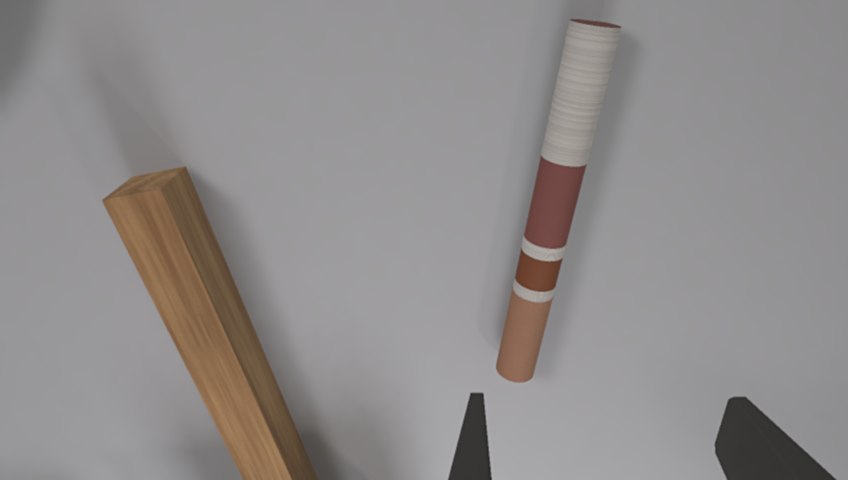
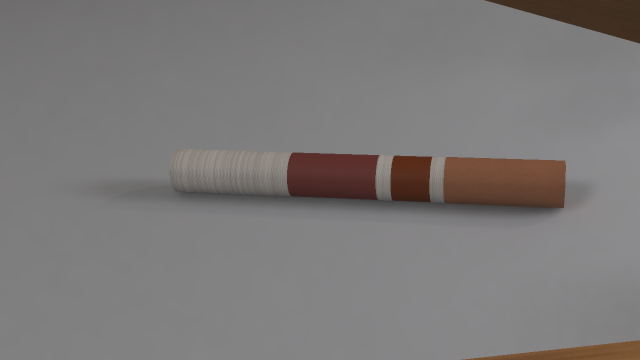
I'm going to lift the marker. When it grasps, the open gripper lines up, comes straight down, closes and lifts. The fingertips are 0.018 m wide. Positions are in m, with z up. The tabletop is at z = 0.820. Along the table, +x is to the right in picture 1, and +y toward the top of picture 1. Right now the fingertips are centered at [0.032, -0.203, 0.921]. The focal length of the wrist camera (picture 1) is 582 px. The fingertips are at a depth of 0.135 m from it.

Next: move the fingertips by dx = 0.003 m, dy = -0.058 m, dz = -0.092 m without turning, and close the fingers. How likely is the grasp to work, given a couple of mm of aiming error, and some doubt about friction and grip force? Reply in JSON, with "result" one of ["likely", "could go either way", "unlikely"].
{"result": "could go either way"}

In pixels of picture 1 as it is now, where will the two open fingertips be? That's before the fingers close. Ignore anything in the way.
[471, 359] and [603, 361]

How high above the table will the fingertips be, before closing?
0.009 m

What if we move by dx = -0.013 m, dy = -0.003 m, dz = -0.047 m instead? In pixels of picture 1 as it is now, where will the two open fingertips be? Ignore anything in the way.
[429, 312] and [610, 314]
